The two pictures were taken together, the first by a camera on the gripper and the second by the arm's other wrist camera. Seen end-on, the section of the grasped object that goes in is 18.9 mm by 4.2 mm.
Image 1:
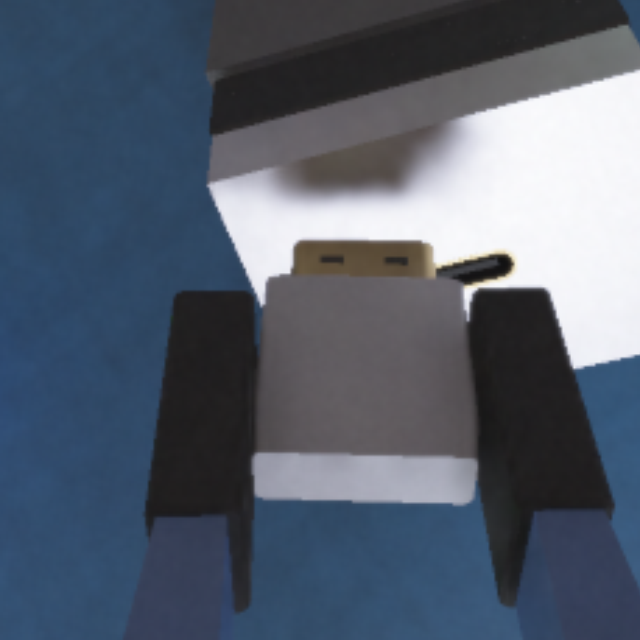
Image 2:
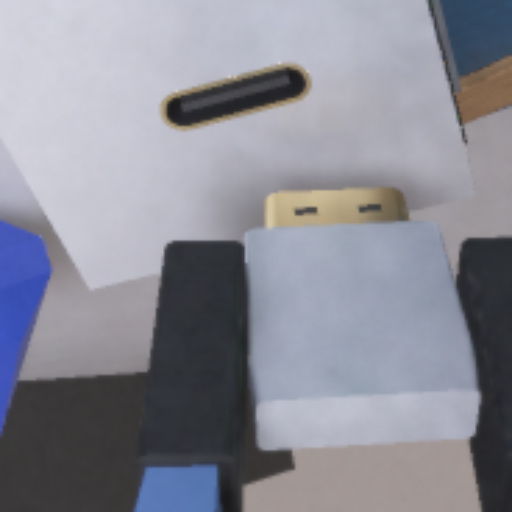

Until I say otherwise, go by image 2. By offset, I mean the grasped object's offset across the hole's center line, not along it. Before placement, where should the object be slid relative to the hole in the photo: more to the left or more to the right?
It should be slid more to the left.

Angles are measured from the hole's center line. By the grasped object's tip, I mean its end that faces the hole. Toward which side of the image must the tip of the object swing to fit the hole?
Right

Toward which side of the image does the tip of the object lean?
Left

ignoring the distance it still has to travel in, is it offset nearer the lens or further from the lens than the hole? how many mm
further from the lens, 11.5 mm

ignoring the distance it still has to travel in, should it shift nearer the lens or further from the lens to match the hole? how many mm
nearer the lens, 11.5 mm

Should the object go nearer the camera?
Yes

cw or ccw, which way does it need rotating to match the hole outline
ccw
